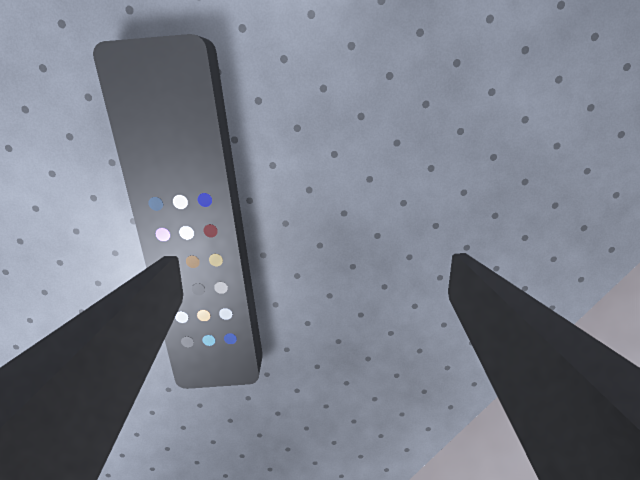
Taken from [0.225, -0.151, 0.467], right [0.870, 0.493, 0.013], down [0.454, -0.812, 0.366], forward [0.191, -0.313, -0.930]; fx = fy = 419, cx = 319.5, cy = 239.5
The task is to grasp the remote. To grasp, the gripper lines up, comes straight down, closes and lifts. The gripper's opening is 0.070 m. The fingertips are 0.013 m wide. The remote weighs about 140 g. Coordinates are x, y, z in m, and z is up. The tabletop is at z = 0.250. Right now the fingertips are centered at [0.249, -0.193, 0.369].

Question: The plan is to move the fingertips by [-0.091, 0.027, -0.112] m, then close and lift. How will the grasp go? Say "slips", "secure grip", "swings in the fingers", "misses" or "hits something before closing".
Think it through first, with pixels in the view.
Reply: Open fingertips: [88, 28] and [245, 27]
Their height above the table: 0.007 m
Way in: clear.
The fingers overlap it by 0.013 m from their tips.
They meet a corner or a slope.
That's too steep for friction to hold.
Answer: slips

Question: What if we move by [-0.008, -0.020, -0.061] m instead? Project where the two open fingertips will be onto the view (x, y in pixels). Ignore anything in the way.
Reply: [188, 239] and [360, 237]

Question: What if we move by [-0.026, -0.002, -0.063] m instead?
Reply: [165, 179] and [345, 178]
